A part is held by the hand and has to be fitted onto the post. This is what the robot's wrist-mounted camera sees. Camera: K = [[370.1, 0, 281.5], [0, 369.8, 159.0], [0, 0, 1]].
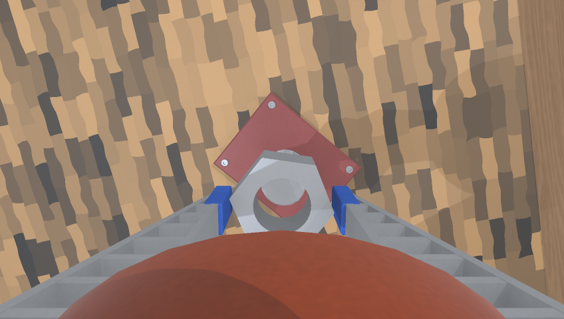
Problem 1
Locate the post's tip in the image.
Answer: (283, 184)
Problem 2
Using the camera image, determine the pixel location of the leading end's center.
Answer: (282, 193)
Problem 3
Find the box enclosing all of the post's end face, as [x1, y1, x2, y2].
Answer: [262, 163, 304, 204]
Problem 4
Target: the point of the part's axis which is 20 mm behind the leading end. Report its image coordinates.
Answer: (282, 206)
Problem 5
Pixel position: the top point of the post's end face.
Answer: (283, 163)
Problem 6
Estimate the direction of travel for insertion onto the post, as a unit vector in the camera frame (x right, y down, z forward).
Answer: [0.04, -0.18, 0.98]
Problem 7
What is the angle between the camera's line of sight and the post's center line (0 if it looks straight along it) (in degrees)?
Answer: 14°
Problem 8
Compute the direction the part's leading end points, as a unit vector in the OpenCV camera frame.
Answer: [0.00, -0.18, 0.98]
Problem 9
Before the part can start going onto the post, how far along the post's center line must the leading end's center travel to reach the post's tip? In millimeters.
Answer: Can't tell exactly from nearly end-on: probably 9 to 29 mm. A side view would help.
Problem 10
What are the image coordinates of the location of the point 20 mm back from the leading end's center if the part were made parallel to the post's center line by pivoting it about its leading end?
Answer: (280, 205)
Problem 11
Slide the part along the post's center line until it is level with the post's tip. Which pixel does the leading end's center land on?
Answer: (283, 184)
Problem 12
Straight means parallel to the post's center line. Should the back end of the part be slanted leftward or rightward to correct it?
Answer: It should be slanted leftward.
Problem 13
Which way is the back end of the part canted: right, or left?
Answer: It's canted right.
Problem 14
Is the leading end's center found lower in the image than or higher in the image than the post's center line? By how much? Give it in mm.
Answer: 0 mm
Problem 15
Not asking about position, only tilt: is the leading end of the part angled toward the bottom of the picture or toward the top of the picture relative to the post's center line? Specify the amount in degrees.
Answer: 0°
